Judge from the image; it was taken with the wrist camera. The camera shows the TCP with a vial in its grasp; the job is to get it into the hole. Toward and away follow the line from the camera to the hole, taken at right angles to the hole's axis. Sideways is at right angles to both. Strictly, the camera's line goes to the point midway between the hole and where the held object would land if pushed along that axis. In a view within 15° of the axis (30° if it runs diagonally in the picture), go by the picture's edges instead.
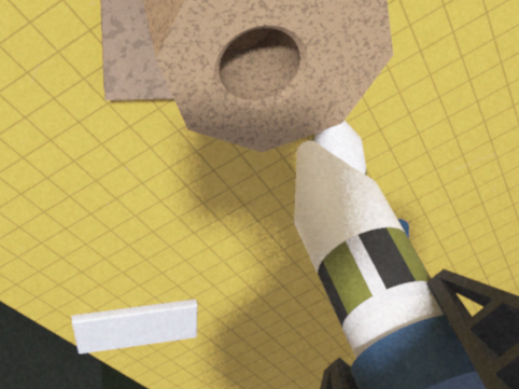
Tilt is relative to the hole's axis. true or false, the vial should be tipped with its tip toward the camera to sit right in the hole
false
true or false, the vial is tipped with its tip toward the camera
true
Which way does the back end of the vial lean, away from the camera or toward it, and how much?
Away from the camera, 10 degrees.
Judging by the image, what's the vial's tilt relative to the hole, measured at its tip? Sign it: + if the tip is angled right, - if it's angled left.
-3°
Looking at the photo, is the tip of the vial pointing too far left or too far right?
It's pointing too far left.
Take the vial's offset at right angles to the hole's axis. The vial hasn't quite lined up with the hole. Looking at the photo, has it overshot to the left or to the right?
It has overshot to the right.
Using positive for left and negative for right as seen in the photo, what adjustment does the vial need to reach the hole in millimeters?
+3.0 mm
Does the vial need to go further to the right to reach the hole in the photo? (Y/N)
N
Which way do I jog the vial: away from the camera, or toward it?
toward
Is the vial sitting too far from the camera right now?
Yes
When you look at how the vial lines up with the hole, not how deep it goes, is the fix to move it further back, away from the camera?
No
